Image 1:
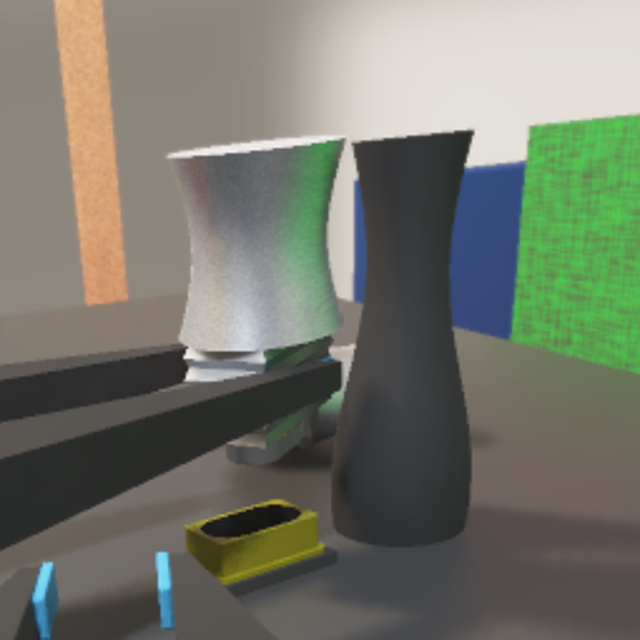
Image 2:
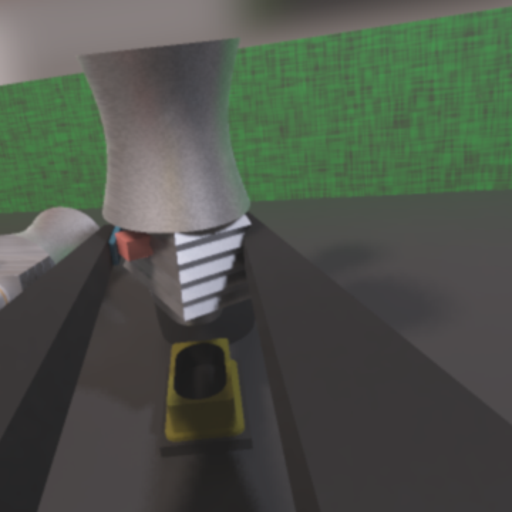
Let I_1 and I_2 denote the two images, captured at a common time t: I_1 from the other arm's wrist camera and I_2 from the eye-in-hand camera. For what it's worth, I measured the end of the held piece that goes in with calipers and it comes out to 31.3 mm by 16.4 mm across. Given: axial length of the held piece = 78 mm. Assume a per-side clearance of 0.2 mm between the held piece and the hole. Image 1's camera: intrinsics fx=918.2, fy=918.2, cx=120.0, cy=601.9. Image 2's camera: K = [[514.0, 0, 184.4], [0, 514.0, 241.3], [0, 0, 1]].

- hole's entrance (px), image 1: [251, 520]
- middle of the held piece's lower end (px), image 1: [264, 447]
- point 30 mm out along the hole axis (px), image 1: [247, 419]
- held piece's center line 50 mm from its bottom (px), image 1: [260, 265]
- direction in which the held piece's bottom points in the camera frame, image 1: [0.10, 0.88, 0.47]
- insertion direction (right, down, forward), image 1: [0.09, 0.90, 0.42]
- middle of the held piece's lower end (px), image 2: [185, 304]
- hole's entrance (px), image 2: [199, 368]
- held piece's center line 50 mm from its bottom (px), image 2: [168, 150]
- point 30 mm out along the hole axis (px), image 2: [186, 284]
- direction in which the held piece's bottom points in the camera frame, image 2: [0.10, 0.93, 0.36]
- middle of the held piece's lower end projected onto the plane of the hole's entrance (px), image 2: [194, 357]
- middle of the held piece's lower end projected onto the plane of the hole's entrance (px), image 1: [266, 513]
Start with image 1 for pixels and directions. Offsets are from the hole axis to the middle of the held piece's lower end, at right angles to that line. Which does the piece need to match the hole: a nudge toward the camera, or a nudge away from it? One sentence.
It needs a nudge toward the camera.
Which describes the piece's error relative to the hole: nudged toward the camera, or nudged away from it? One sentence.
It's nudged away from the camera.
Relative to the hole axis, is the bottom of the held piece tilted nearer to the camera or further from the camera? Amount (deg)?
further, 3°
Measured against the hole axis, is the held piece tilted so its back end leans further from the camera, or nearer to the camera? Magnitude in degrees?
nearer, 3°
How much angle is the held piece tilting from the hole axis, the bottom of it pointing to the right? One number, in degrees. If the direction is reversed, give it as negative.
0
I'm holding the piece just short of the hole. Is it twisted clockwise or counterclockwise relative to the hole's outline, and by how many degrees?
Counterclockwise, 28 degrees.
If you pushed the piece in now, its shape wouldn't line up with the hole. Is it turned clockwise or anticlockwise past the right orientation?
It's turned anticlockwise past it.
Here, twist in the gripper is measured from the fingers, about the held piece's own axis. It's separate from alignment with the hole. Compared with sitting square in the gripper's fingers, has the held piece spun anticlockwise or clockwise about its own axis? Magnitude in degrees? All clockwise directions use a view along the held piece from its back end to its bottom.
anticlockwise, 28°
